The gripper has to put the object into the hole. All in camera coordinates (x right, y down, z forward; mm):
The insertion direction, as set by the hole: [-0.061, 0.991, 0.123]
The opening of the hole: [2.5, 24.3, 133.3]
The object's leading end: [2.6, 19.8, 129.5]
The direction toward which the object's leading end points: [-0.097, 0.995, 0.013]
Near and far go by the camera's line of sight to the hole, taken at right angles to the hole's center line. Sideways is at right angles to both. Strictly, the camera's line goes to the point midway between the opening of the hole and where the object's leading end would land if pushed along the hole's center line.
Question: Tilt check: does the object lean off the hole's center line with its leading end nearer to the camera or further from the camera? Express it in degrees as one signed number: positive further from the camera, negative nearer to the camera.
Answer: -6
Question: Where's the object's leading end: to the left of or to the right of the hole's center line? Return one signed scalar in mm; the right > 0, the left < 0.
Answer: 0
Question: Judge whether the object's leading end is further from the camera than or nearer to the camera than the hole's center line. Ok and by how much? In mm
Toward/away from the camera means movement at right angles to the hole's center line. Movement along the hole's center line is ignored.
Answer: 3 mm nearer
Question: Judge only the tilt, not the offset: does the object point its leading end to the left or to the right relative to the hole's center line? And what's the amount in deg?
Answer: 2 degrees left
